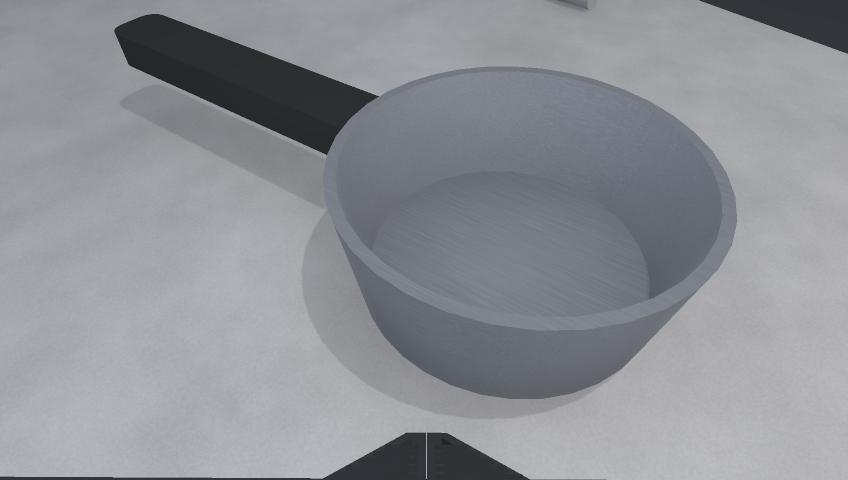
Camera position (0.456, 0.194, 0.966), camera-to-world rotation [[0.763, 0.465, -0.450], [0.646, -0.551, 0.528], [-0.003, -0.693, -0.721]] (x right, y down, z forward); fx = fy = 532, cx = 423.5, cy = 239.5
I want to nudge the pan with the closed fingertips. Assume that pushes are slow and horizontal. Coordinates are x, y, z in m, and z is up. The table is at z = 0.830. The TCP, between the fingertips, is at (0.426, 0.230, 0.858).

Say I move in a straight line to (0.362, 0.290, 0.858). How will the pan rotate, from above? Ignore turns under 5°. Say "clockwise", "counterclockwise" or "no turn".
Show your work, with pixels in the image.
The push goes from (426, 442) to (395, 174).
In the image, it goes mostly up.
The center of mass is at (478, 215). Projected to the push's height, it's at (480, 188).
The push's line passes left of the center of mass.
Pushing up, left of the center of mass, turns it clockwise.
Answer: clockwise
